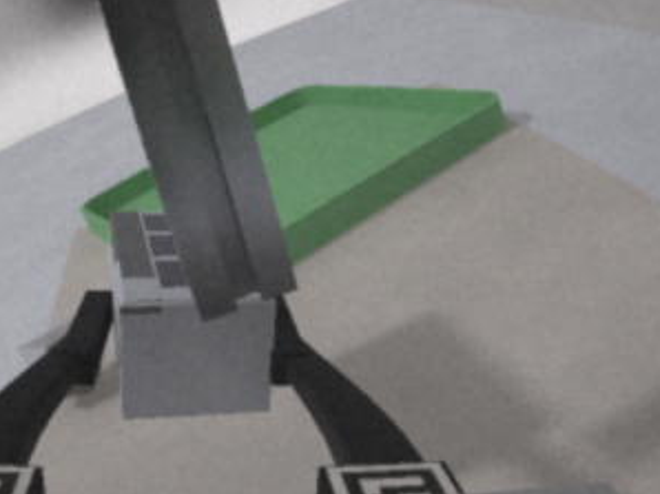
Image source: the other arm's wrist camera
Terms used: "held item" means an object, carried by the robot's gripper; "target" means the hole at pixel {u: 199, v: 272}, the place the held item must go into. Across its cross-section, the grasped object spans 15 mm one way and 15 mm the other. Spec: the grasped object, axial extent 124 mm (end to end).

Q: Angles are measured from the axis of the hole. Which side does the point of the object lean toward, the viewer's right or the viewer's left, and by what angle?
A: The viewer's right, 18°
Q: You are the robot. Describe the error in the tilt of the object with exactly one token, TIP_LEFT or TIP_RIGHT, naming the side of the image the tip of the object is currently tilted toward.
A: TIP_RIGHT
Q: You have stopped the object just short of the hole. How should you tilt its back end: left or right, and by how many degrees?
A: Right, 18°
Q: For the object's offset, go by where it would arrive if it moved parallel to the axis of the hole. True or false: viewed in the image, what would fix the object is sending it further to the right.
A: False
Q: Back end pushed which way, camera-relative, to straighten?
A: Away from the camera.
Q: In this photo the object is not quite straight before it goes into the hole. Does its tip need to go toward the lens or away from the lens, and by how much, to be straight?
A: Toward the lens, 3°
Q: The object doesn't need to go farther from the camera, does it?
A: Yes, it does.
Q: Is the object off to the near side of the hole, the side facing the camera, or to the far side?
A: near
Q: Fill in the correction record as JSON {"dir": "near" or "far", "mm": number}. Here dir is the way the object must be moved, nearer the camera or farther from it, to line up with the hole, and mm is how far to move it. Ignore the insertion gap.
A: {"dir": "far", "mm": 28}
